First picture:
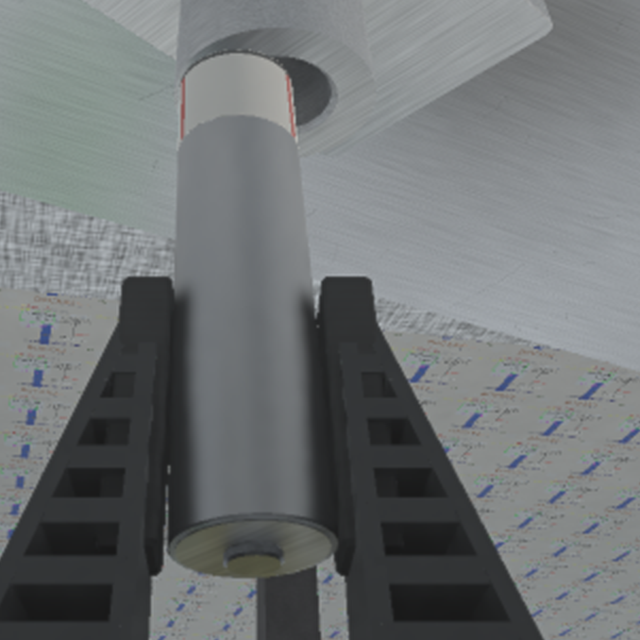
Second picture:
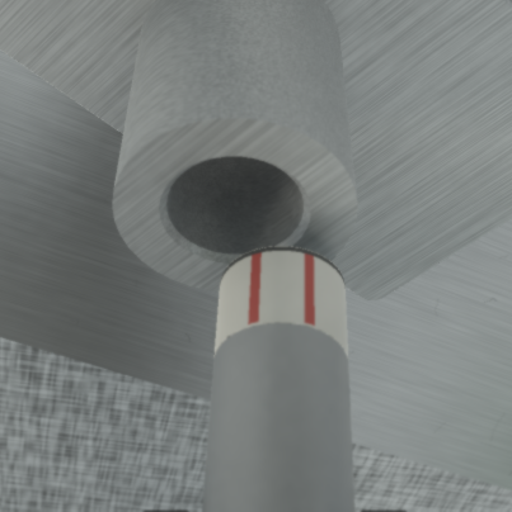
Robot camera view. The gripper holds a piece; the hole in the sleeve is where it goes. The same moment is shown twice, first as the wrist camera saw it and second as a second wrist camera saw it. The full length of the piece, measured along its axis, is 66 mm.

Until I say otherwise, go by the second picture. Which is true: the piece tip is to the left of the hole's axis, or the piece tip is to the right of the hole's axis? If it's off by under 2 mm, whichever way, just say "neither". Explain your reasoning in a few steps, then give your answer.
Tip at [282, 285], hole at [235, 212]
Gap along the axis ≈ 5.6 mm
Pushed straight in, it lands at [281, 257]
Its miss has a component of 47.0 px to the right
Scale that way ≈ 6.76 px/mm
Offset = 47.0 / 6.76 = 7.0 mm
Final answer: right
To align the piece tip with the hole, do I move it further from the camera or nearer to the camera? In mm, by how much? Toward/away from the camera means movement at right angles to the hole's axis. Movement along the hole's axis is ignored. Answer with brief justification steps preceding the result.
The second picture: tip at [282, 285], hole at [235, 212]
The first picture: tip at [235, 87], hole at [274, 99]
Let g be the gap along the axis, d the offset away from the second picture's camera, and s the offset to the right in the second picture
s ≈ 6.9 mm
In the second picture it looks 10.5 mm out along the axis: 0.71 g + 0.71 d - 0.02 s = 10.5
In the first picture it looks -2.1 mm out along the axis: 0.77 g - 0.64 d - 0.04 s = -2.1
Solving: g = 5.5 mm, d = 9.5 mm
Final answer: 9.5 mm nearer
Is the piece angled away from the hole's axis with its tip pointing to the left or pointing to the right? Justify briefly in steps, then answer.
Tip at [282, 285]
30 mm back along its center line: [279, 475]
If it were straight, that would be at [286, 472]
The difference has a component of 7.1 px to the left
At about 8.12 px/mm, that's 7.1 / 8.12 = 0.9 mm
Its back end leans asin(0.9 / 30) = 2° that way, so its tip points to the right
Final answer: right
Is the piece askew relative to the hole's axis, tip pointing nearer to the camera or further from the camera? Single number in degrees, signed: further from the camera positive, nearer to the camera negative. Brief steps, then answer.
If it were straight, the piece would be seen about 49° from end-on
It's seen about 51° from end-on
Its back end leans 51 - 49 = 2° further from the camera, so its tip points nearer to the camera
Final answer: -2
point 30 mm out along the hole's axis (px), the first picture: [281, 256]
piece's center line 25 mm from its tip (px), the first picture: [240, 220]
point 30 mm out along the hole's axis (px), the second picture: [229, 387]
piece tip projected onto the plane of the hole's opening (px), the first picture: [235, 61]
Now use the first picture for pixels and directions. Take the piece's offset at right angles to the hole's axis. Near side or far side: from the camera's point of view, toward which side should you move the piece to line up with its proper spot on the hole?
Far side
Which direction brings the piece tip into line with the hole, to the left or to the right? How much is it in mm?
6.6 mm right
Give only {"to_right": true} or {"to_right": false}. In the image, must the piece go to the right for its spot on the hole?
{"to_right": true}
